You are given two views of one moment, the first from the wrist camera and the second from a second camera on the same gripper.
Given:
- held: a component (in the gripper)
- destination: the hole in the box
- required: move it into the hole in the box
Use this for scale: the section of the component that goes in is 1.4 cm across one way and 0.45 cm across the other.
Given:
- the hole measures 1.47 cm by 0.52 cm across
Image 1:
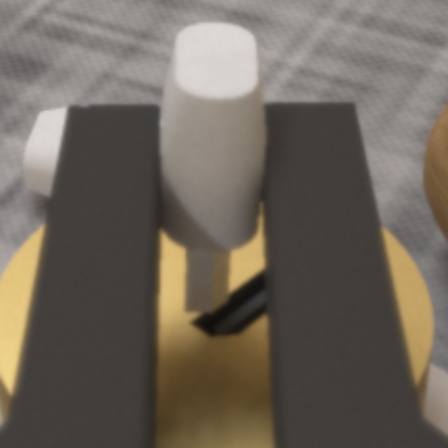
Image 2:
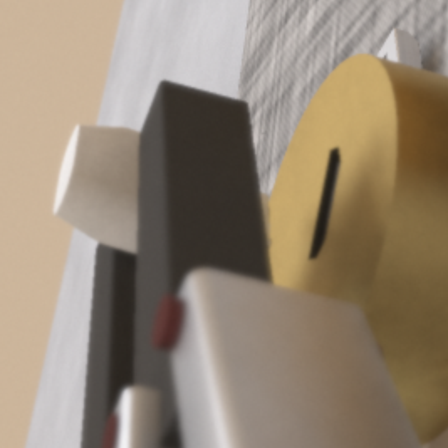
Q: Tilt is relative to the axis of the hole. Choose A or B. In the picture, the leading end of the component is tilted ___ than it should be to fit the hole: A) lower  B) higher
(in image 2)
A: A
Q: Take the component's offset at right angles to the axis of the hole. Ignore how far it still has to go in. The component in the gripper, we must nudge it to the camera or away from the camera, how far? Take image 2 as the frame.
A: To the camera, 1.0 mm.
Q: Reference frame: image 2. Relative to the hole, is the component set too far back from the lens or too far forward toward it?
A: Too far back from the lens, 1.0 mm.
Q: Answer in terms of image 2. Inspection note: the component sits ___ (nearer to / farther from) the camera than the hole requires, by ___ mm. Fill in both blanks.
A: Farther from, 1.0 mm
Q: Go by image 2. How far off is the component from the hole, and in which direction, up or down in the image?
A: 5.5 mm down
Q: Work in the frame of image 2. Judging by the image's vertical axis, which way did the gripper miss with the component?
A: Down
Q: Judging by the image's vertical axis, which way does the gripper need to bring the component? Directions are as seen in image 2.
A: Up
